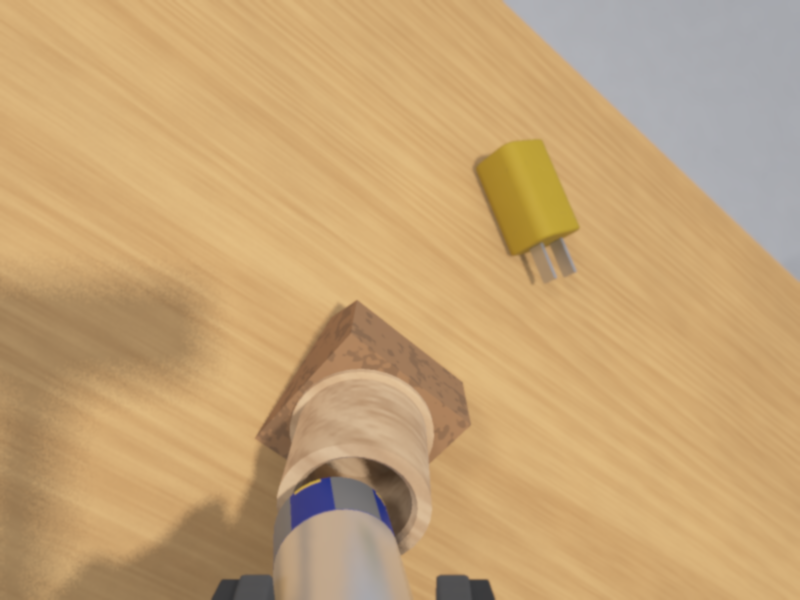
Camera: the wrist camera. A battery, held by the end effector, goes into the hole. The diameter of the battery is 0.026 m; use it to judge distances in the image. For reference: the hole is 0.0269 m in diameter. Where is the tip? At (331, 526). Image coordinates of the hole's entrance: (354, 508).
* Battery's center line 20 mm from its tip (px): (341, 590)
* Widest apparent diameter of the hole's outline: 116 px
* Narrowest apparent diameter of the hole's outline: 91 px
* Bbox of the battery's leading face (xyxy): [273, 476, 387, 574]
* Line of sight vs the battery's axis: 37°
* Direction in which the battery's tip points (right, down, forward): [-0.21, -0.25, 0.94]
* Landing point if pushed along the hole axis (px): (333, 517)
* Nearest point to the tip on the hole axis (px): (353, 518)
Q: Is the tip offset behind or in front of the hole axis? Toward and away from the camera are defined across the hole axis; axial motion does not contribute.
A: Behind
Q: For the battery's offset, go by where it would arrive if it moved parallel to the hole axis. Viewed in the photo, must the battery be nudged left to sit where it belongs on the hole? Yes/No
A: No
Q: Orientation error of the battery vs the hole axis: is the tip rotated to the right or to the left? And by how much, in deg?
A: Left, 11°
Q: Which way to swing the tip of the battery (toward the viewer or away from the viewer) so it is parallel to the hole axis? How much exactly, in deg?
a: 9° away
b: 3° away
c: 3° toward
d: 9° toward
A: d
